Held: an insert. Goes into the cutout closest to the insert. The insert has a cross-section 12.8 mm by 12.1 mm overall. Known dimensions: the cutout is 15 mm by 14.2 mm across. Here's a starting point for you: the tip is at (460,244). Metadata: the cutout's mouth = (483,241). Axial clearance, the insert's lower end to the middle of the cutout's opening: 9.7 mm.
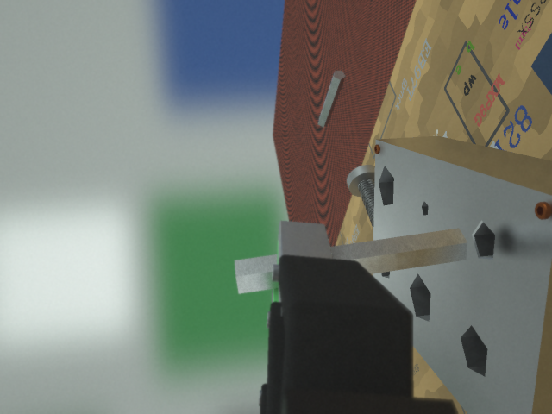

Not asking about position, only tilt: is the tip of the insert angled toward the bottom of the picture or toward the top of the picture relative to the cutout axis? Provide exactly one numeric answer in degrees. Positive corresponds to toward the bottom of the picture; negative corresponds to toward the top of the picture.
-3
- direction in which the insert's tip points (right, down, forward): [0.99, -0.14, 0.06]
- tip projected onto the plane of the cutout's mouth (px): (482,242)
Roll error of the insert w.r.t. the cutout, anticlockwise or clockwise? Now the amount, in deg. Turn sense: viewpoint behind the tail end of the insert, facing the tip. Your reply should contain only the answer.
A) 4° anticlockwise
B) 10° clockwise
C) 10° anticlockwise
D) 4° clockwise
B
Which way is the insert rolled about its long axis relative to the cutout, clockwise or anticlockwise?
clockwise
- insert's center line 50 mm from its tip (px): (337,262)
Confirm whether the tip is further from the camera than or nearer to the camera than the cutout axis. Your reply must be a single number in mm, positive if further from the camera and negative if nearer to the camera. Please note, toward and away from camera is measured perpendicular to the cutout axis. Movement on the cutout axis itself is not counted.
1
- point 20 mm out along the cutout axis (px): (436,245)
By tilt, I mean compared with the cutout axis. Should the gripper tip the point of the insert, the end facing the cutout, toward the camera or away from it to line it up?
Away from it
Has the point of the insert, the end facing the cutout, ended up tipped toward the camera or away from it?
Toward the camera
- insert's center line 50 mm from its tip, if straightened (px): (338,255)
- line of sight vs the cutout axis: 58°
